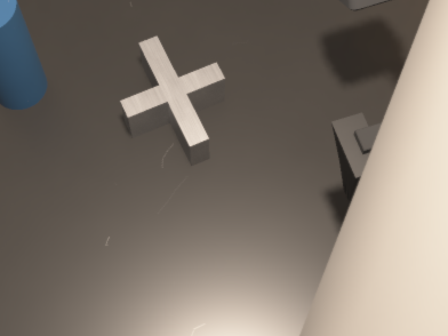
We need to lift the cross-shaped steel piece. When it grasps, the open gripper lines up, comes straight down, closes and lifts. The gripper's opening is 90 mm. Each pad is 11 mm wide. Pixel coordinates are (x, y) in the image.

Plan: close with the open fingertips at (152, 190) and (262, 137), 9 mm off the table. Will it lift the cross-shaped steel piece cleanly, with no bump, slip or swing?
No.
